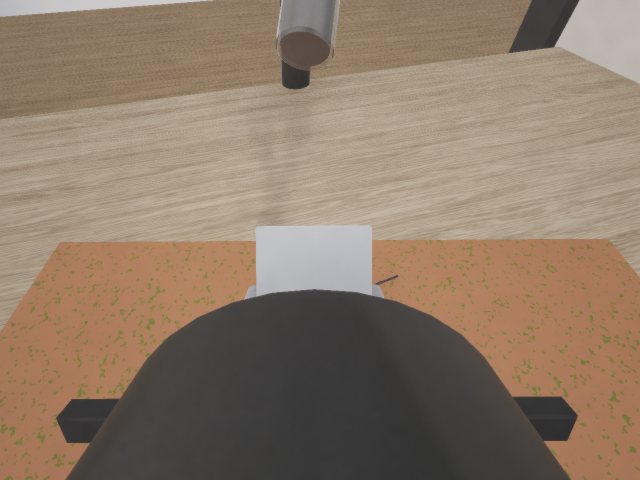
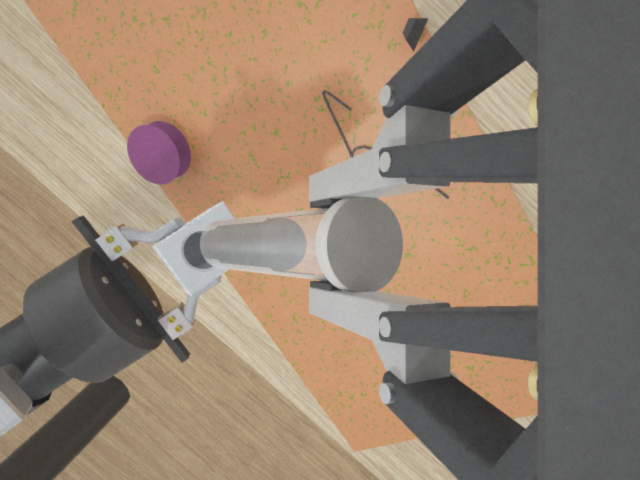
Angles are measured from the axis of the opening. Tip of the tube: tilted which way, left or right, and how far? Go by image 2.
11.8° to the left
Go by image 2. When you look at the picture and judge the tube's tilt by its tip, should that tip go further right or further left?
The tip should go further right.
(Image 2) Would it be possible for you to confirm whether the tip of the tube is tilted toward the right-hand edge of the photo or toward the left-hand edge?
It is tilted toward the left-hand edge.
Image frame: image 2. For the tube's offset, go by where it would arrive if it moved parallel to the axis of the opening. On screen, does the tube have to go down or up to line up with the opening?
Down
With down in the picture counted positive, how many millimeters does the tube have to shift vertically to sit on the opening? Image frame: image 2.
3 mm
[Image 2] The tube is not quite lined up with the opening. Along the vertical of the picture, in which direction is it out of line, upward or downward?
Upward
